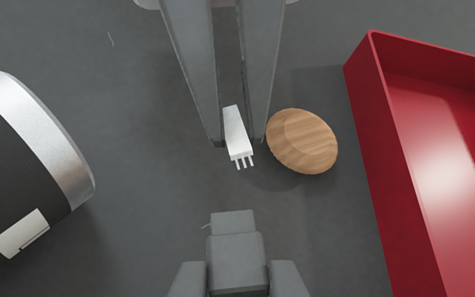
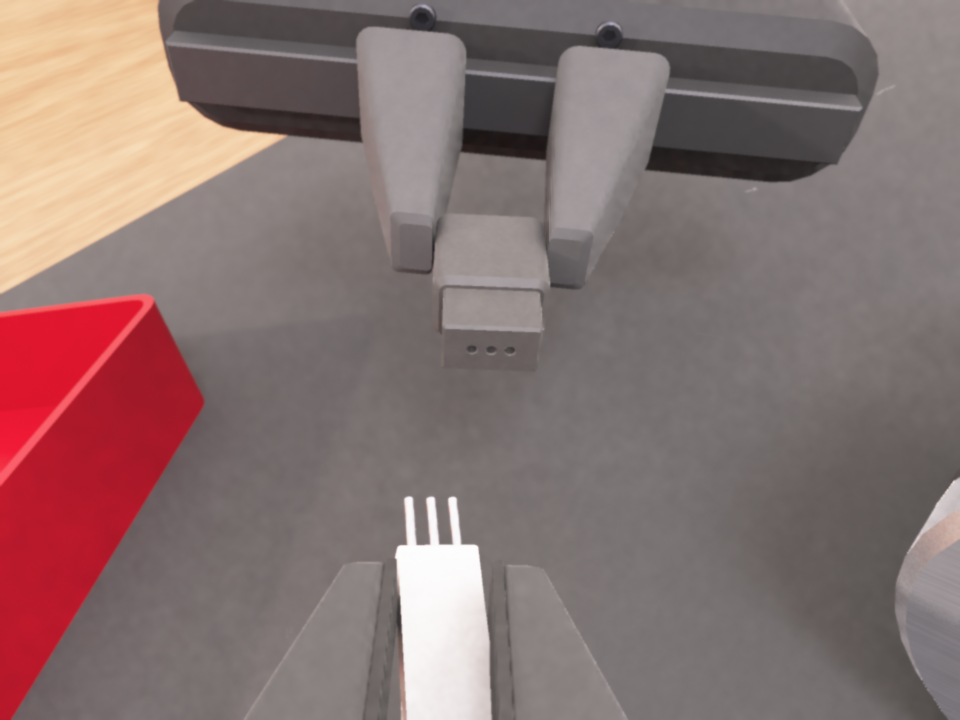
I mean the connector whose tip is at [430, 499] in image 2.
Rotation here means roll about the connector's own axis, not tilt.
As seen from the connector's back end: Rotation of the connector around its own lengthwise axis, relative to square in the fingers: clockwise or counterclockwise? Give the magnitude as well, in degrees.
clockwise, 8.8°

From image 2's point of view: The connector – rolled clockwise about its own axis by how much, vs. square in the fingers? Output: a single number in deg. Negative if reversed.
8.8

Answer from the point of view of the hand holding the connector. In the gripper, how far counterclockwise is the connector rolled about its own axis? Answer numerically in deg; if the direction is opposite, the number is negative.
-8.8
